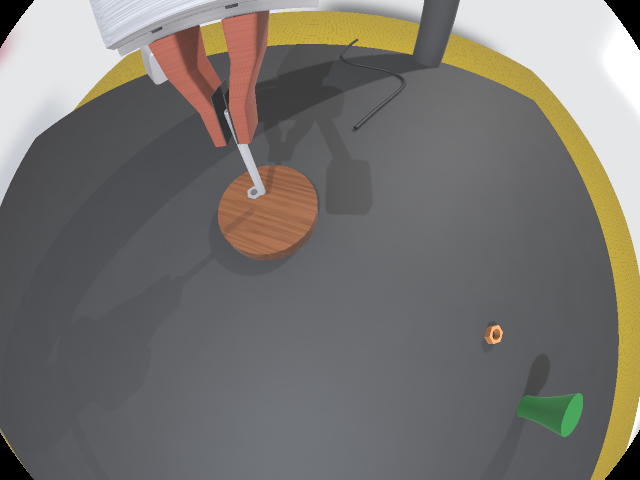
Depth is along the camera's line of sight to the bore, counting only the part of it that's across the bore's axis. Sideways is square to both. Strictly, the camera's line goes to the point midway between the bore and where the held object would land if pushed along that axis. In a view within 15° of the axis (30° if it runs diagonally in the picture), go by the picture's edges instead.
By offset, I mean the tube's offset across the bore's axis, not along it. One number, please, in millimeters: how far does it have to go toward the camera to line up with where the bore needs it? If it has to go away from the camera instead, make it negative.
-12.3 mm
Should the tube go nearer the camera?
No
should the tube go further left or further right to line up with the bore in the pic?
further left
